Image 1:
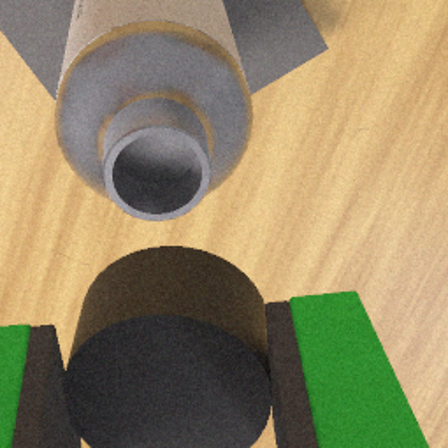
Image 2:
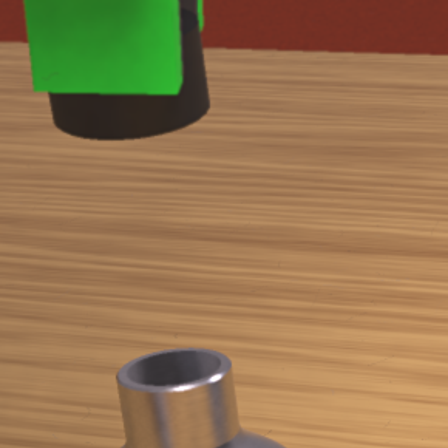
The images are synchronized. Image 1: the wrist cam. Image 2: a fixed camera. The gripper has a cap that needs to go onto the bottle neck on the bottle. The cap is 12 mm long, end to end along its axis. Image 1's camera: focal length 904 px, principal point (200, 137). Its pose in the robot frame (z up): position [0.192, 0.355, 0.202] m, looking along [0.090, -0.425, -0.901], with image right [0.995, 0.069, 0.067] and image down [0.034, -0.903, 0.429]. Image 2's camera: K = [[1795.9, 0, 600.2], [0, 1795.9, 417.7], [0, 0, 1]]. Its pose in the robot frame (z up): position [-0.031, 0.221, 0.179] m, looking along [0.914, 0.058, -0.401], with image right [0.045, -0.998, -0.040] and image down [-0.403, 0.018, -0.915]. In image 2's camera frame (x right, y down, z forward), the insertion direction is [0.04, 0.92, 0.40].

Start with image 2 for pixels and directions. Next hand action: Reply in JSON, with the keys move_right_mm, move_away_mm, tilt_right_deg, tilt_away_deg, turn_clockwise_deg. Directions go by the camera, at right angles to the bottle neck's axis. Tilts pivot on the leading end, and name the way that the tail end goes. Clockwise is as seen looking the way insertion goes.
{"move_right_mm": 0.5, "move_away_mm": -1.2, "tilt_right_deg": 1, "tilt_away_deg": 6, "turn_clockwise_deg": 0}
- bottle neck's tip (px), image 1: (157, 175)
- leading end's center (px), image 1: (174, 323)
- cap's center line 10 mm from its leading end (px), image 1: (168, 387)
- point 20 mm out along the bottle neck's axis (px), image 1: (161, 250)
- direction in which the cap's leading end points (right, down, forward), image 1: [0.04, -0.44, 0.90]
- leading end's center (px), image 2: (132, 113)
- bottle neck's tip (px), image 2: (173, 367)
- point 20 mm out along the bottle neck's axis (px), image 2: (153, 230)
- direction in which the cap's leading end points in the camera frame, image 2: [0.02, 0.87, 0.50]
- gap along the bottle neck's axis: 35.8 mm
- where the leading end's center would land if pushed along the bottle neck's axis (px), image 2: (169, 365)
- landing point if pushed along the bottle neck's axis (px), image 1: (164, 170)
